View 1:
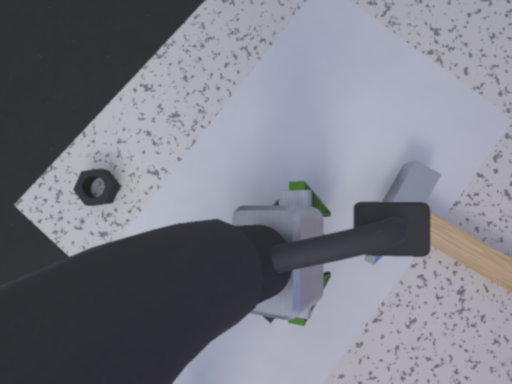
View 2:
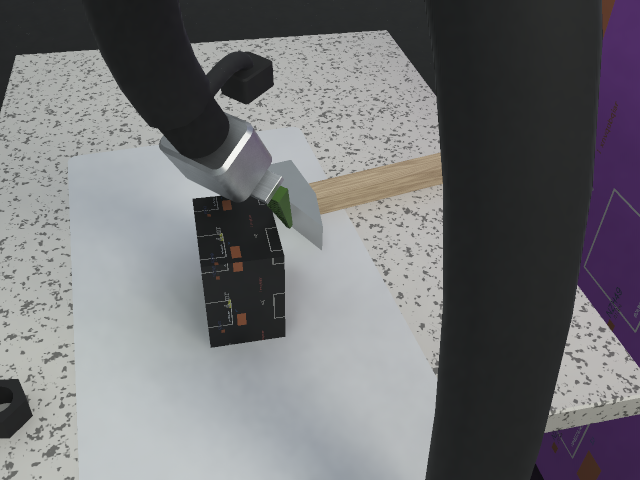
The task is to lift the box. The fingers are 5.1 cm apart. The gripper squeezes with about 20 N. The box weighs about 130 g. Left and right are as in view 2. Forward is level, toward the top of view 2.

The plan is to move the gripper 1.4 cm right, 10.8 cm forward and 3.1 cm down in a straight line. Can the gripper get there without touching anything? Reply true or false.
true
